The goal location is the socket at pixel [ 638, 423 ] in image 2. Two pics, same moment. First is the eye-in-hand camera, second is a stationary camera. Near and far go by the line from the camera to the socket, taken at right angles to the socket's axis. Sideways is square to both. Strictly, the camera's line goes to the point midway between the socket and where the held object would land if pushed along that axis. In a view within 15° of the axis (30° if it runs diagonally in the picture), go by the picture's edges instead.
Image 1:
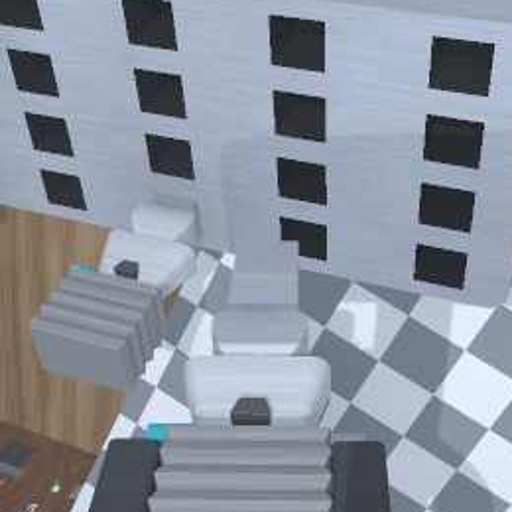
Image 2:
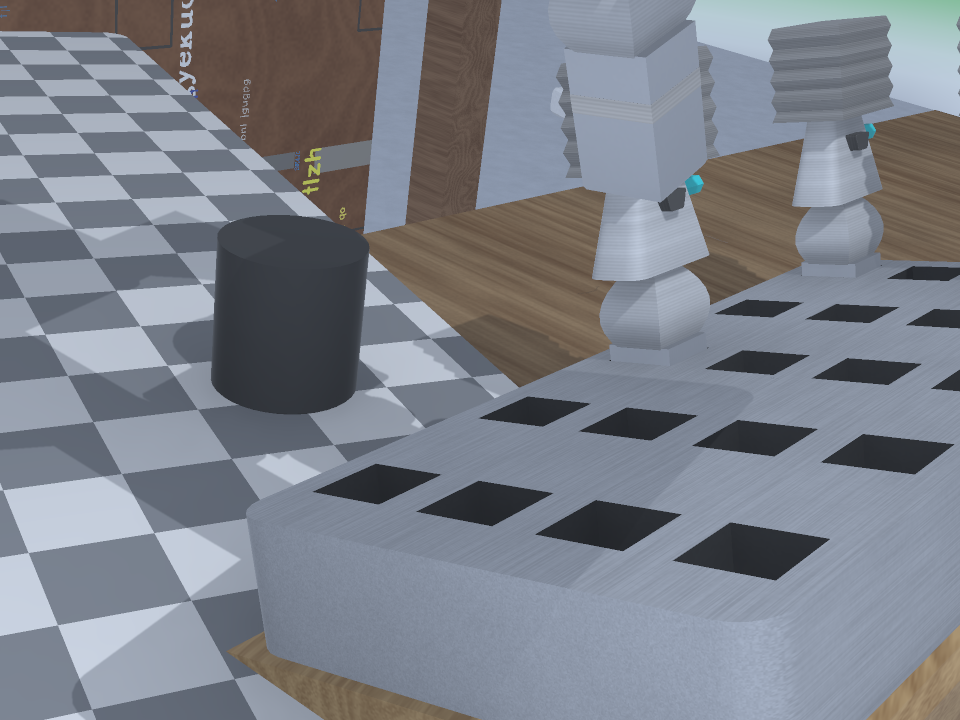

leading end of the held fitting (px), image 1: (268, 264)
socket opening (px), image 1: (301, 181)
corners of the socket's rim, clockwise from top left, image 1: (276, 156), (326, 165), (326, 205), (278, 196)
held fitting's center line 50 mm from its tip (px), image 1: (251, 443)
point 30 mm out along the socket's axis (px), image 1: (262, 257)
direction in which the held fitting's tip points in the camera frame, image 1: [0.01, -0.45, 0.89]
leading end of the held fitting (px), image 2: (645, 176)
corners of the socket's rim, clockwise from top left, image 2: (578, 431), (626, 407), (698, 415), (651, 440)
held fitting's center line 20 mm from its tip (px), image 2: (630, 46)
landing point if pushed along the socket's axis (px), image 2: (666, 440)
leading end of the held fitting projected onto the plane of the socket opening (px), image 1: (322, 158)
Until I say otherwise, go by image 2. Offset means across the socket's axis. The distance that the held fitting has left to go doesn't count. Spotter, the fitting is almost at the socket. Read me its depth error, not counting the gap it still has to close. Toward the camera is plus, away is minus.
+10 mm
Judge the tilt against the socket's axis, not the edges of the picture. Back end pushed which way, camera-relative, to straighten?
Away from the camera.
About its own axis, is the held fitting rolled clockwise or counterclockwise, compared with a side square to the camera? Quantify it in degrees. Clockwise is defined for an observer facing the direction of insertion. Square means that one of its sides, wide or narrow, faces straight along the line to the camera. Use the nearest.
clockwise, 34 degrees
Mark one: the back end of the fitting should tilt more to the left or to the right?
right
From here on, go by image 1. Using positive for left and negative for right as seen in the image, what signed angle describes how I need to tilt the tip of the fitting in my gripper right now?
-12°
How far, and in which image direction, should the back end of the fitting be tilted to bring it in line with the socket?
12° to the left
